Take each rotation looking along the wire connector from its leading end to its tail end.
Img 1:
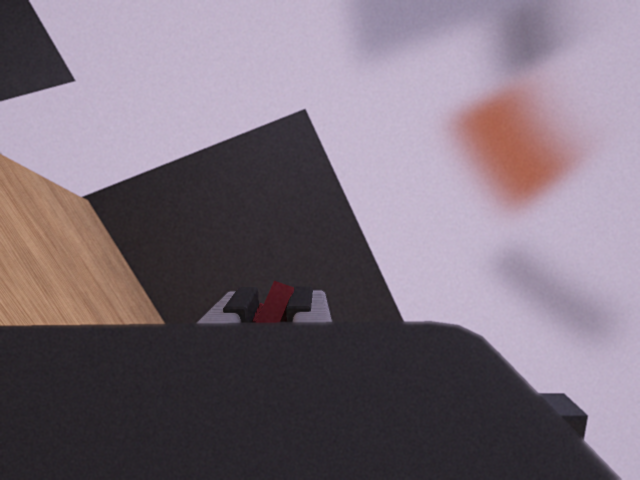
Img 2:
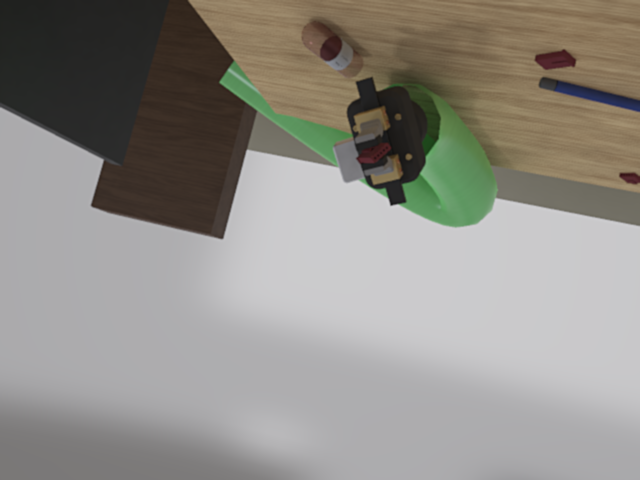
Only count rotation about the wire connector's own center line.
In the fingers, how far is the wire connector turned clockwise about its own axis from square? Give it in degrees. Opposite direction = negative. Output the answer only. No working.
-20

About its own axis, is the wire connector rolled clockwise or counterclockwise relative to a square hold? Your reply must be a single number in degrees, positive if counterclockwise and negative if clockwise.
20
